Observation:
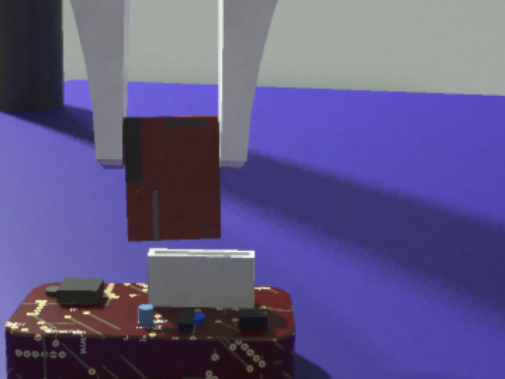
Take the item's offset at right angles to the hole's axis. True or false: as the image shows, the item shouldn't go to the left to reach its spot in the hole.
True

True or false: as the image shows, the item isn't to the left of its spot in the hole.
False

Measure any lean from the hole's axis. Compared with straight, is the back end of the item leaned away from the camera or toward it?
Away from the camera

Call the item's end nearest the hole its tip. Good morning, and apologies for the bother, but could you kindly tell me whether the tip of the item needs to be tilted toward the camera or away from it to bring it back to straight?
Away

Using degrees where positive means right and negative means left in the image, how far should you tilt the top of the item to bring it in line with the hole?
2°

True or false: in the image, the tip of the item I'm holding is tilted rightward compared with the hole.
True

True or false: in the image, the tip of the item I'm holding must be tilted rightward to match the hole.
False
